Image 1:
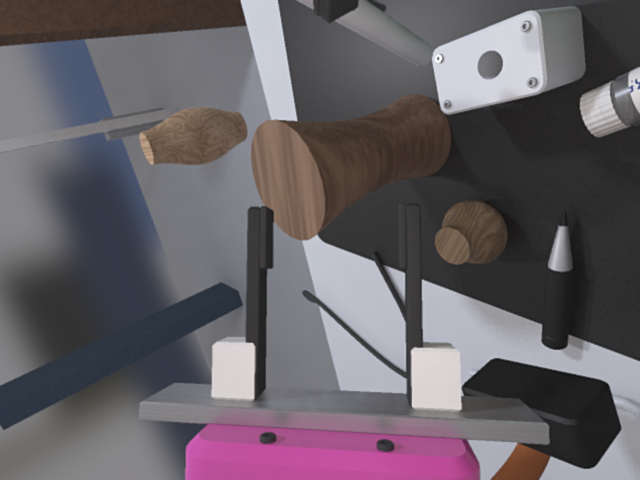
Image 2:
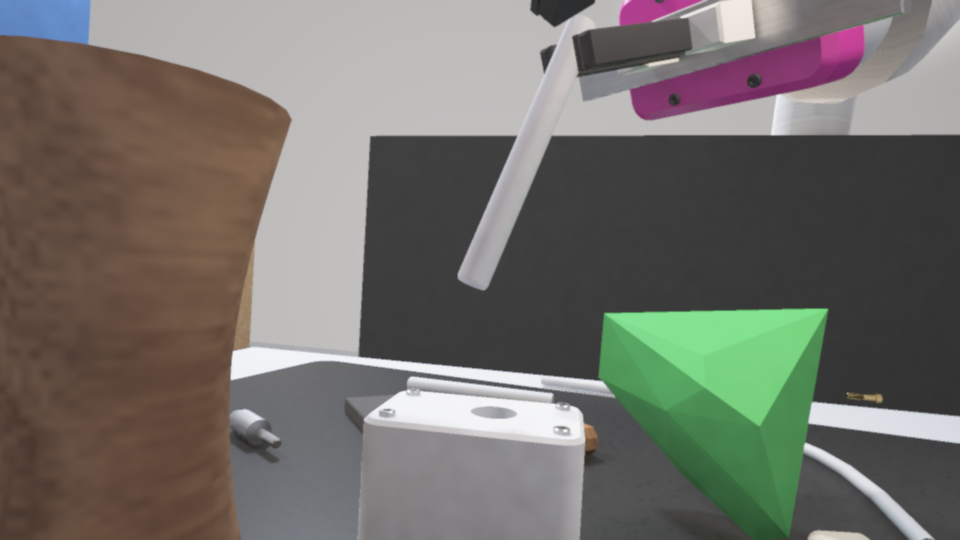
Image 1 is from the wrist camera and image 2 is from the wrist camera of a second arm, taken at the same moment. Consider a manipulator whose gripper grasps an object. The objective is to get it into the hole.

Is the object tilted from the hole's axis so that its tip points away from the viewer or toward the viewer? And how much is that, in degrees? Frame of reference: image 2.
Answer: 11 degrees toward

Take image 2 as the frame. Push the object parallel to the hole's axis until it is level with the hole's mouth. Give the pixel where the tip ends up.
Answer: (465, 399)

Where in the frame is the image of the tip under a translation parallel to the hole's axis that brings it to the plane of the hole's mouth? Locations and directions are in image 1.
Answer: (466, 47)

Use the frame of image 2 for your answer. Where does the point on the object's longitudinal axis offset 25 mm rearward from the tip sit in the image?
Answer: (504, 206)

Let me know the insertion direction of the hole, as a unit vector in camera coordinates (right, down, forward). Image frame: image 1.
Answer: [0.76, -0.36, 0.53]

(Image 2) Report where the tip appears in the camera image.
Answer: (471, 284)

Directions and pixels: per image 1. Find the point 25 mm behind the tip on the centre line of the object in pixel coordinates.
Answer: (398, 39)

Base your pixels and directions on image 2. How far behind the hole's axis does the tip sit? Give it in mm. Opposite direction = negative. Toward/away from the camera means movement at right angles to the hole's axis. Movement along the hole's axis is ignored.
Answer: 12

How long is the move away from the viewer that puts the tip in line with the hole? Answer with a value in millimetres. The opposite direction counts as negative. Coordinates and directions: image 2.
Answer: -12

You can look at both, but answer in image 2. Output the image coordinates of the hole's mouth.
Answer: (494, 412)

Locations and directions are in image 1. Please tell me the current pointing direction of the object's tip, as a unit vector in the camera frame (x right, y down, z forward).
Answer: [0.58, -0.15, 0.80]

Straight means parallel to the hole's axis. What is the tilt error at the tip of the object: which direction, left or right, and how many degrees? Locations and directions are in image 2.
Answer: Left, 20°

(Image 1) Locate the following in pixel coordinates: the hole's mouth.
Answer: (489, 65)

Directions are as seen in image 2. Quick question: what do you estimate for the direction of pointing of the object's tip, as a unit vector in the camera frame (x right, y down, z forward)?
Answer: [-0.39, 0.91, -0.17]

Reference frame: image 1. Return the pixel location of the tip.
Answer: (423, 55)

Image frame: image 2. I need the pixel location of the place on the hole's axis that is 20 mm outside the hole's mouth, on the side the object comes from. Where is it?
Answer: (498, 336)

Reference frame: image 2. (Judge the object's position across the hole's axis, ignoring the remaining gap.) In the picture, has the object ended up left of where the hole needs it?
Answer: Yes

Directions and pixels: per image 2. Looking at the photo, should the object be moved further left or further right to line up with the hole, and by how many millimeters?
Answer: Further right, 8 mm

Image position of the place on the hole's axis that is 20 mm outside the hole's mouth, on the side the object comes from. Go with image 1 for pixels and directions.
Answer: (465, 71)
